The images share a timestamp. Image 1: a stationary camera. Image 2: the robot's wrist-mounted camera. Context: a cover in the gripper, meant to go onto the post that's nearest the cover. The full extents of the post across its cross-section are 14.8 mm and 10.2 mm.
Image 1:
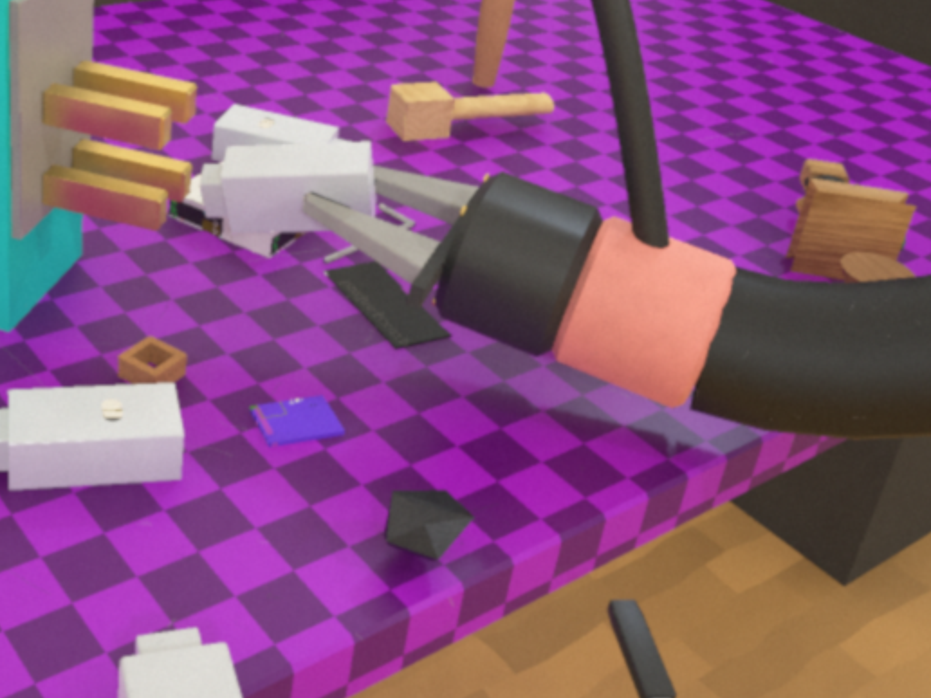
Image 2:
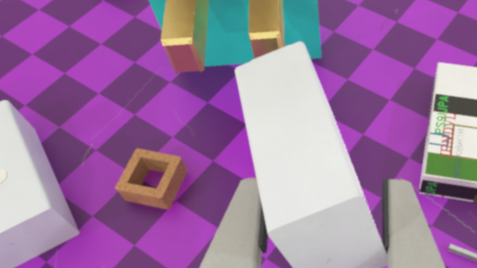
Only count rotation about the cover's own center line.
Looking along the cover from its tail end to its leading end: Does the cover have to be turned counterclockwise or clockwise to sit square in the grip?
Clockwise
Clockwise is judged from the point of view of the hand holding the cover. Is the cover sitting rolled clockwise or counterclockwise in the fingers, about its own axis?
Counterclockwise
